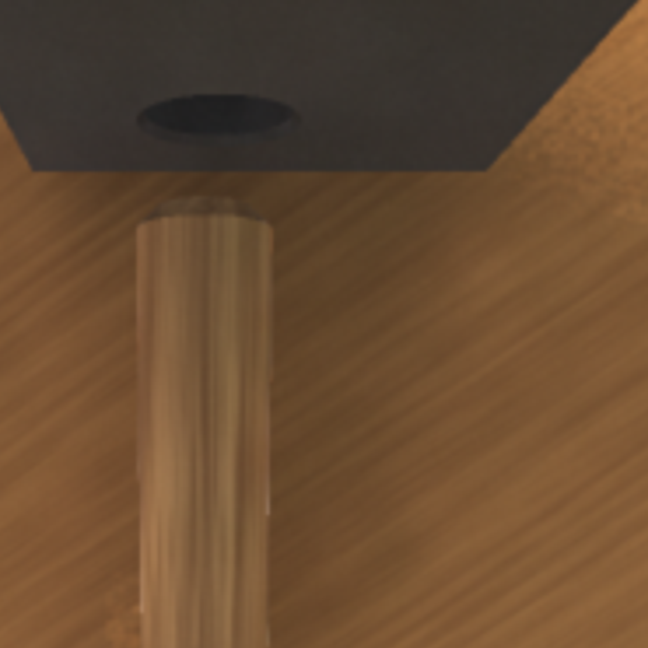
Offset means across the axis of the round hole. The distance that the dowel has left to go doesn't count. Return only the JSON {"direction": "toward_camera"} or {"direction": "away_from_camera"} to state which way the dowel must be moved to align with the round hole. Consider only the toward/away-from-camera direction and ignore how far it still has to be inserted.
{"direction": "toward_camera"}
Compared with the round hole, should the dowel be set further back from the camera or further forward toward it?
Further forward
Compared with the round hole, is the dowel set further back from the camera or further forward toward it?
Further back
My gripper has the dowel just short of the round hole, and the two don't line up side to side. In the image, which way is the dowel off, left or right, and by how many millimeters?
Left, 1.4 mm
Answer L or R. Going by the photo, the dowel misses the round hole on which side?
L
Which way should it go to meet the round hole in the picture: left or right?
Right
